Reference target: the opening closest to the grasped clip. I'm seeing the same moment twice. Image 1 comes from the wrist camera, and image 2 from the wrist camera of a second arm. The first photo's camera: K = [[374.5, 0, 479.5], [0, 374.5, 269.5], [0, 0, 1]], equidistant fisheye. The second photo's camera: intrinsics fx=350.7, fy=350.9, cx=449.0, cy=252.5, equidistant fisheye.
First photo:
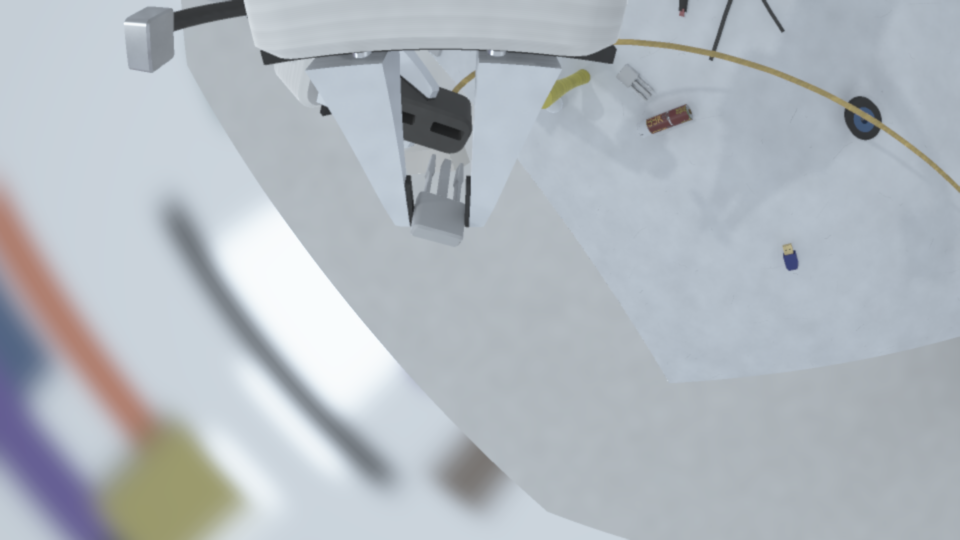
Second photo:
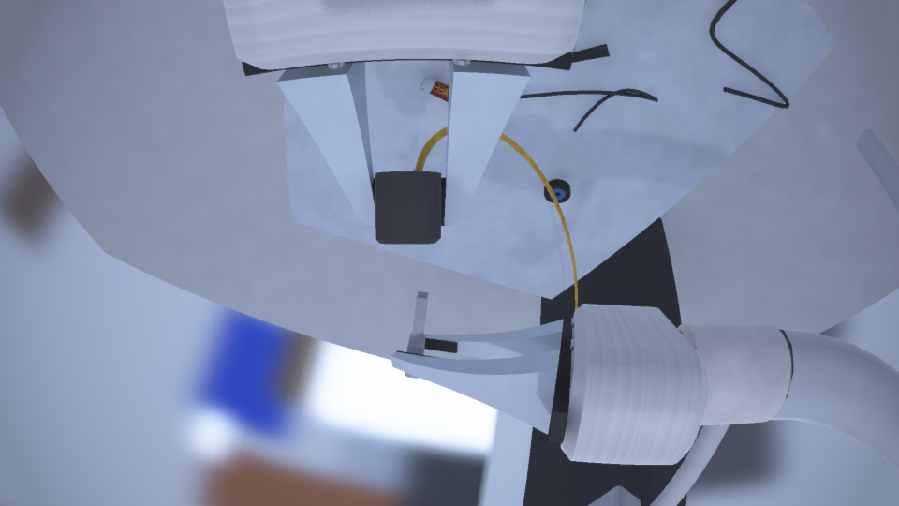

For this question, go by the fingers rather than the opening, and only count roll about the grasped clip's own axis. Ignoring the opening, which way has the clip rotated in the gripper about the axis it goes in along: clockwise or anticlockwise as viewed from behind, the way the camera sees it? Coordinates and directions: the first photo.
clockwise
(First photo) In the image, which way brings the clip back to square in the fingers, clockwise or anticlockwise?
anticlockwise
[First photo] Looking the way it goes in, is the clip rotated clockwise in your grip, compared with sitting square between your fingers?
Yes
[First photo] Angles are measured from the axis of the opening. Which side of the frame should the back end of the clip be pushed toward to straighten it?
Right
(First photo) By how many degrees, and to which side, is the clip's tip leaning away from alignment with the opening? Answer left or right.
4.3 degrees, right
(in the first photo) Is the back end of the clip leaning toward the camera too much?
No
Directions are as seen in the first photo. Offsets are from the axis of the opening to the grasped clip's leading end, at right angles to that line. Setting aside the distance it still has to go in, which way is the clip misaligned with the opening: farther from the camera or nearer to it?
Nearer
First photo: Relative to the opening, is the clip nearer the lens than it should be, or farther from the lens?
Nearer
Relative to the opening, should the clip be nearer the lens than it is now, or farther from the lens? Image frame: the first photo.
Farther
